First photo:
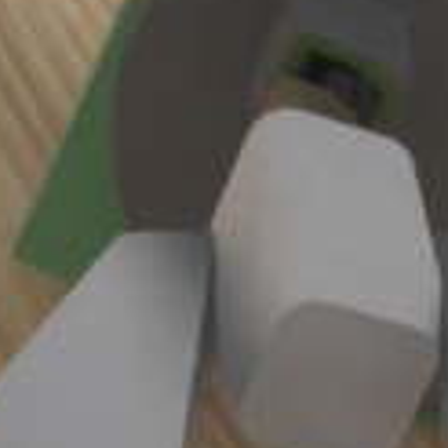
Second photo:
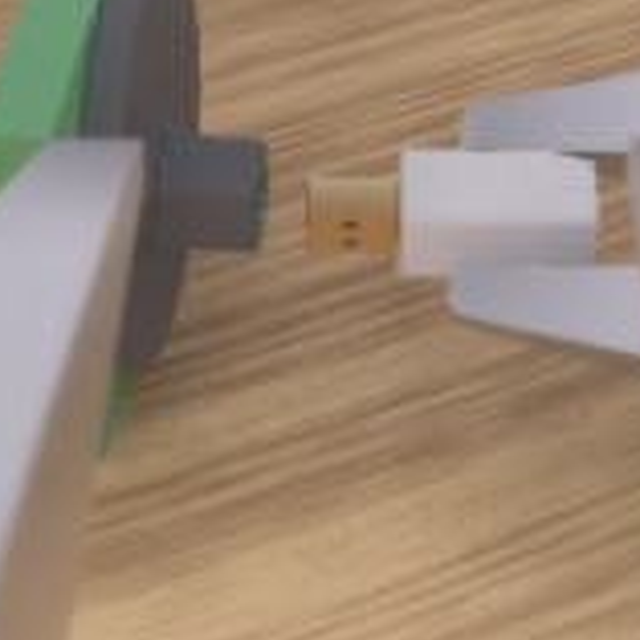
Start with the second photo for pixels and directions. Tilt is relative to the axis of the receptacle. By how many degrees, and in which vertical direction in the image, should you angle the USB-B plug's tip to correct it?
3° up

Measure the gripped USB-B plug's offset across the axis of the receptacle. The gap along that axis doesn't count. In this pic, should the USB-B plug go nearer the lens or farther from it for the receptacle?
Farther

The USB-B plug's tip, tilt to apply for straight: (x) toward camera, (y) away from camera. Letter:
y

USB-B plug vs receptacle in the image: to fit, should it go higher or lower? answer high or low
high

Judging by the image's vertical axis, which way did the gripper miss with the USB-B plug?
Down

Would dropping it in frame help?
No
